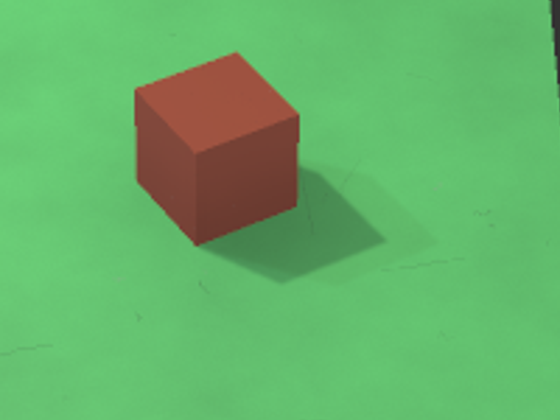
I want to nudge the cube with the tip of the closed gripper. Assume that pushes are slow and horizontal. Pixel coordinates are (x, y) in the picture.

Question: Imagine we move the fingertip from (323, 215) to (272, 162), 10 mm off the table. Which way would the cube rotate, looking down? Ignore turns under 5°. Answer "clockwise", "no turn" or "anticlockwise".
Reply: anticlockwise
